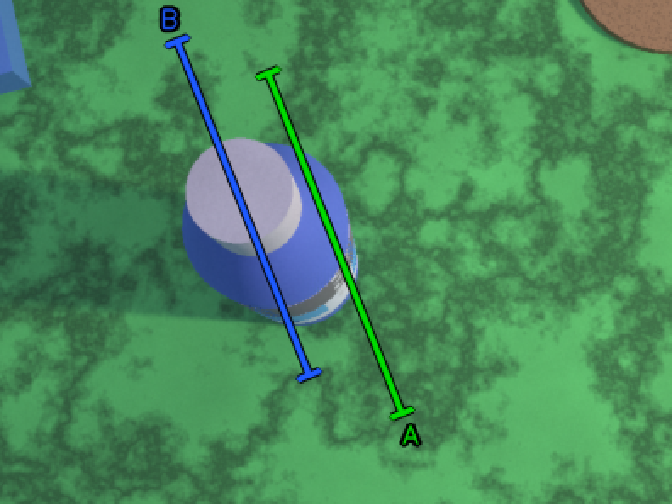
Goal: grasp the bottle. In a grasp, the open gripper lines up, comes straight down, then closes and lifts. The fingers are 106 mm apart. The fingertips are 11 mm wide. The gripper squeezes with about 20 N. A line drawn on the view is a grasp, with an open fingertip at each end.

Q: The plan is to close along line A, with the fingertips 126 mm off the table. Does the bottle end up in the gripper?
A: No
